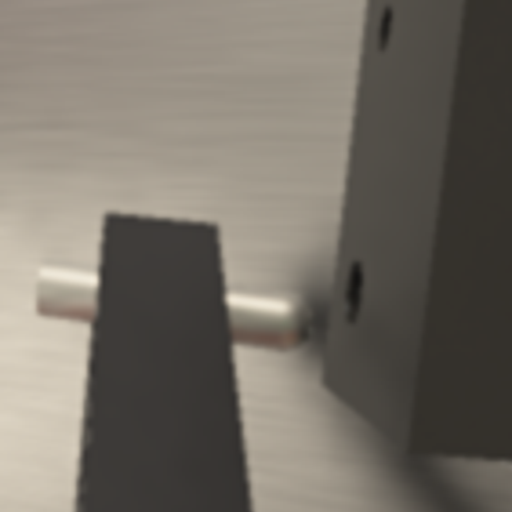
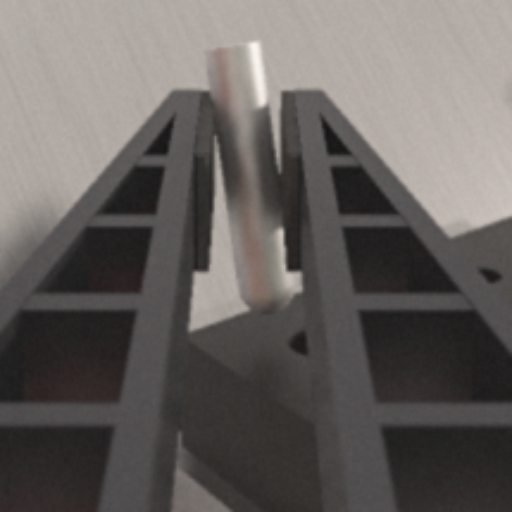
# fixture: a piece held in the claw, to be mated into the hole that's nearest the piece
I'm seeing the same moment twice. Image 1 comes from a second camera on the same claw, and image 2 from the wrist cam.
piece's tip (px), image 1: (311, 326)
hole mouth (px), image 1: (353, 293)
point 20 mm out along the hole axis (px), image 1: (172, 274)
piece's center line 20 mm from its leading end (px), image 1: (139, 301)
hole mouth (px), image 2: (318, 340)
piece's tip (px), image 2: (270, 312)
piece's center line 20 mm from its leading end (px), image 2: (245, 141)
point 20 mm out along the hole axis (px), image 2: (319, 177)
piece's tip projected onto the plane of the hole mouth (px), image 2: (270, 340)
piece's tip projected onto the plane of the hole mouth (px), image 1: (341, 329)

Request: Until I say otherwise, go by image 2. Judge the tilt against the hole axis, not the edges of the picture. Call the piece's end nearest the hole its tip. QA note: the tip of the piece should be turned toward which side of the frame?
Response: Left

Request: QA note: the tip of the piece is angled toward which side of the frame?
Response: Right

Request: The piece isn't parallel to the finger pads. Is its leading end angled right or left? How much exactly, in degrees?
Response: 8° right

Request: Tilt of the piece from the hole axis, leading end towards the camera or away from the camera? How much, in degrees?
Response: 13° towards

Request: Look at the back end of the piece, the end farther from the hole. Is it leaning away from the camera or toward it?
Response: Away

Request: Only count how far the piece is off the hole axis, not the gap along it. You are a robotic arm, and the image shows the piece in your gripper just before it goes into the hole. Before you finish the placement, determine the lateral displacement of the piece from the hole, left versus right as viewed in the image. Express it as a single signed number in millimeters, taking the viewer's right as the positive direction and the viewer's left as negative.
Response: -5.6 mm

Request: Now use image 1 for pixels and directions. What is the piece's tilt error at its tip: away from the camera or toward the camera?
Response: The tip is off by 15° toward the camera.
